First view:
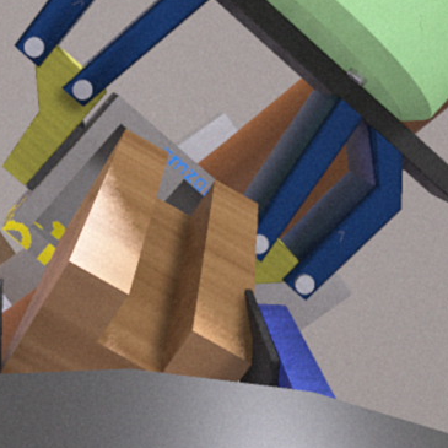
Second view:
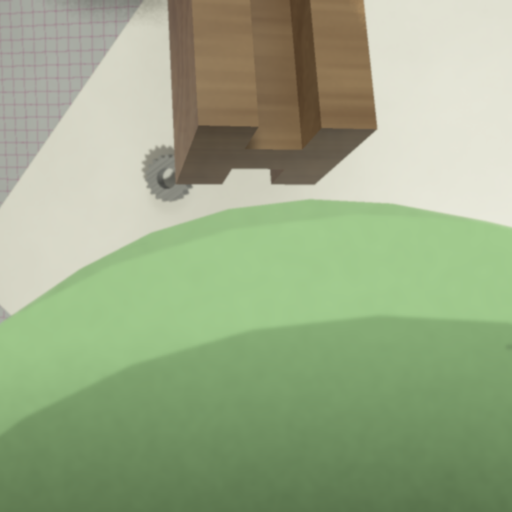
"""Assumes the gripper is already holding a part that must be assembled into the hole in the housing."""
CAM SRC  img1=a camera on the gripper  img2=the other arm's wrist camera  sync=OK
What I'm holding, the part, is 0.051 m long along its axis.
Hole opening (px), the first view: [127, 219]
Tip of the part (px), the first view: [155, 223]
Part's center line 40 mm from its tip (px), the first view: [123, 341]
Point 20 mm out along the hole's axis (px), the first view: [134, 236]
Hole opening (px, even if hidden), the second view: [264, 310]
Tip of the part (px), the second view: [265, 159]
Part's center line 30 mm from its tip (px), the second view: [254, 9]
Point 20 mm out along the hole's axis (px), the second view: [262, 212]
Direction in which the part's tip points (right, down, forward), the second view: [0.05, 0.98, -0.17]
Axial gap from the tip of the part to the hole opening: 30.4 mm
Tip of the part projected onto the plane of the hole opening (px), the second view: [268, 319]
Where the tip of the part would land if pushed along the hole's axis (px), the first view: [141, 199]
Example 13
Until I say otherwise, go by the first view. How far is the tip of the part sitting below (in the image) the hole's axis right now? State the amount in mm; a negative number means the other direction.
-4.6
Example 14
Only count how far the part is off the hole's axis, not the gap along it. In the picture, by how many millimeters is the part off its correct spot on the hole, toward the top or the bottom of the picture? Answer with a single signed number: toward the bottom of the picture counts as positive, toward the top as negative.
-4.6 mm
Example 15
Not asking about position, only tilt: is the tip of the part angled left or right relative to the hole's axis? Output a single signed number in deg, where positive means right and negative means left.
13
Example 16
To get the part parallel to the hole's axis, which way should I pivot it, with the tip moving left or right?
Left
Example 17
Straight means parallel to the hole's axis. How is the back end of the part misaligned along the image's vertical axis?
Tilted down
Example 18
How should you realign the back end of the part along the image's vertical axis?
Tilt it up
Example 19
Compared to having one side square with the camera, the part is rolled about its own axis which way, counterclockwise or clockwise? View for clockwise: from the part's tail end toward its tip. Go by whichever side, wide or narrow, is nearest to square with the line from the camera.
Clockwise
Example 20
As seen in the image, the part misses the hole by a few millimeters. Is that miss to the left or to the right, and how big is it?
To the right, 3.4 mm
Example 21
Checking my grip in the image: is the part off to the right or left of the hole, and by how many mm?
Right, 3.4 mm
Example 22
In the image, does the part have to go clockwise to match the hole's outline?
Yes.
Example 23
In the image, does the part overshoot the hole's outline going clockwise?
No.
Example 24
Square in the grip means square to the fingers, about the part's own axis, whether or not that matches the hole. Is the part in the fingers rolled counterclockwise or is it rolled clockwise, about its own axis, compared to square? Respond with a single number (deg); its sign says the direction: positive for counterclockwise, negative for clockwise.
-26
